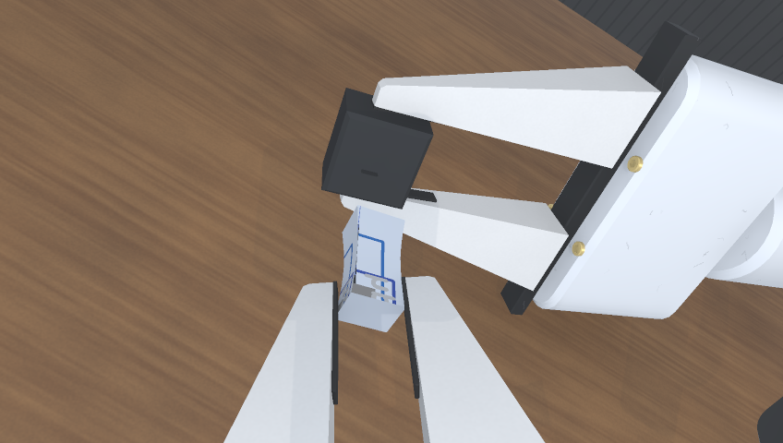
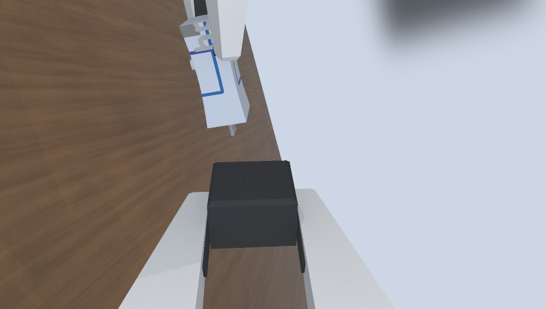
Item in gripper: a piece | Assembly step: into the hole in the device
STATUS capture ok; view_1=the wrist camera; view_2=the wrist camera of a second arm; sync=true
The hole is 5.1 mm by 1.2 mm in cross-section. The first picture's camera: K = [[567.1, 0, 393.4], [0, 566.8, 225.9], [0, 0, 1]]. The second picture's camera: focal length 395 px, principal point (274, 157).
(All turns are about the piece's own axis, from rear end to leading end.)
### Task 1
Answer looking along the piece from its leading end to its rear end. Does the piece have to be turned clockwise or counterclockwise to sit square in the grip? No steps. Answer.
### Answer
Clockwise

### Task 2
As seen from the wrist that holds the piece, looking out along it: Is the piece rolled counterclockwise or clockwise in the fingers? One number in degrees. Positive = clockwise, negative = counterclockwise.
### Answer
25

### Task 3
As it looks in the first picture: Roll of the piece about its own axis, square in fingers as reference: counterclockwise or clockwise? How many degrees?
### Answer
25° clockwise

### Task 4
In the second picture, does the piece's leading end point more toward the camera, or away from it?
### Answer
Away

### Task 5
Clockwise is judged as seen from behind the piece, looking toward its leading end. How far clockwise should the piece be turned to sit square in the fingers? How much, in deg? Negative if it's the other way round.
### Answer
-25
